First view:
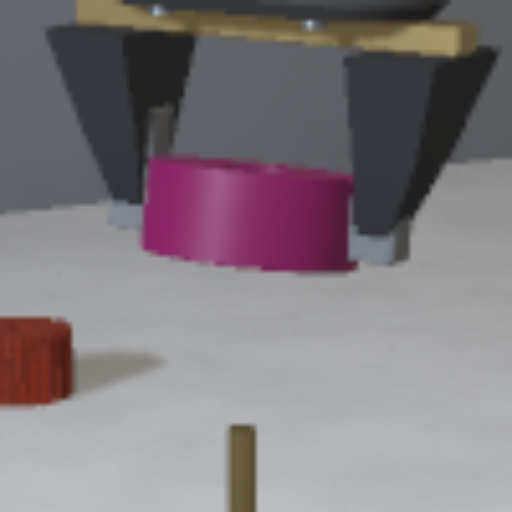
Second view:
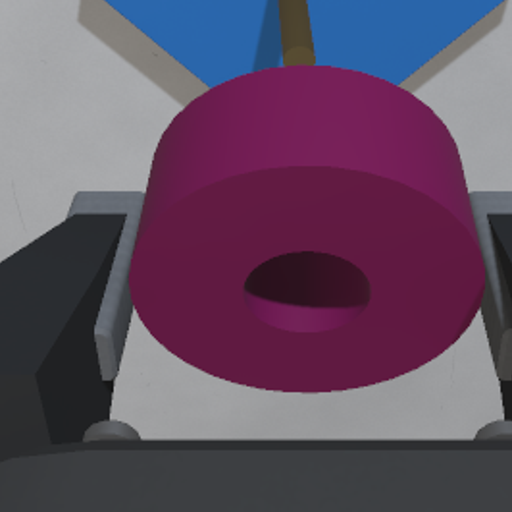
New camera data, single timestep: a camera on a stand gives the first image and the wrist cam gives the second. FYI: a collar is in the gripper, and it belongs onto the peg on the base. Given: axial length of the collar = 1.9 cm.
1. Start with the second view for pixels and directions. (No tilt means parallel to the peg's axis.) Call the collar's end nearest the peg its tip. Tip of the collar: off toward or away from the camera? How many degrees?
Toward, 7°

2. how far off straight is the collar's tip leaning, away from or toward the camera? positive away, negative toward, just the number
-7°

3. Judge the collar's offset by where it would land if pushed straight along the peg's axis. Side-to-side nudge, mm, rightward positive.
1.0 mm

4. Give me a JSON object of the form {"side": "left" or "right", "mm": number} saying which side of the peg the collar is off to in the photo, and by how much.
{"side": "left", "mm": 1.0}

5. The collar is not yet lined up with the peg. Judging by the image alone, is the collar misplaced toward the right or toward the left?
Toward the left

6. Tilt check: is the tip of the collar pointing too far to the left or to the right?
right

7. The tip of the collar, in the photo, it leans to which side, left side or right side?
right
